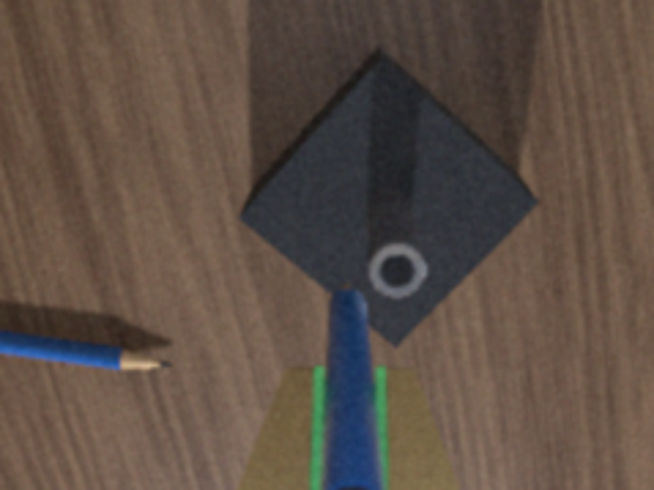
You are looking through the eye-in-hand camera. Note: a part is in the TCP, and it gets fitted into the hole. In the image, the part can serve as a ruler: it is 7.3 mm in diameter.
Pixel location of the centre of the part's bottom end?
(346, 285)
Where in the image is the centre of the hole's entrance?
(397, 271)
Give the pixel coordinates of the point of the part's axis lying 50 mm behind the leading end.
(348, 362)
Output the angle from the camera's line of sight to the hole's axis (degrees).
19°
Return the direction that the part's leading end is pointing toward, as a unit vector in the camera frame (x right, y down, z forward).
[-0.01, -0.31, 0.95]
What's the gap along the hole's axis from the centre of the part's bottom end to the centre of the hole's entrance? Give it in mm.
8.9 mm
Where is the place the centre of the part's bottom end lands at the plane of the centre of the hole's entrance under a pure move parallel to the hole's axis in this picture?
(346, 271)
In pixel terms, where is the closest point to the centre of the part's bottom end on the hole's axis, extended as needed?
(399, 285)
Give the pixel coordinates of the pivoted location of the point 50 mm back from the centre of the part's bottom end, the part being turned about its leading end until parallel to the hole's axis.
(344, 393)
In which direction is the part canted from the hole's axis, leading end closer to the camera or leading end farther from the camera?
Farther
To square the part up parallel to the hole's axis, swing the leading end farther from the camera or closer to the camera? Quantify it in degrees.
Closer, 6°
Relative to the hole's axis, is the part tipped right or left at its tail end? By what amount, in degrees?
Right, 1°
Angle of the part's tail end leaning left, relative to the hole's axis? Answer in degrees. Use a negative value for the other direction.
-1
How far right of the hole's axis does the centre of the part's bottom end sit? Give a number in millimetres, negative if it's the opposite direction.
-10.9
